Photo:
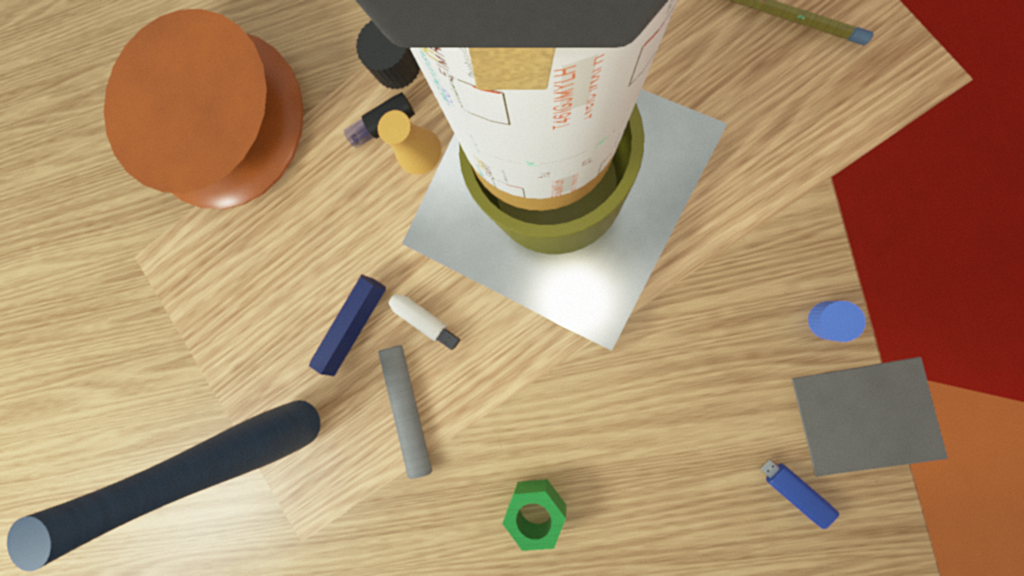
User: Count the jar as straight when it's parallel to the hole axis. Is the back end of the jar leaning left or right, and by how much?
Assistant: Right, 3.8°
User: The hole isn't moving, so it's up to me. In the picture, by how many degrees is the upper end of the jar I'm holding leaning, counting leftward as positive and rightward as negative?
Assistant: -3.8°
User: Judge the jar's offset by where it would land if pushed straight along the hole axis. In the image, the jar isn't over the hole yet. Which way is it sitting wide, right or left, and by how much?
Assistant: Left, 3 mm
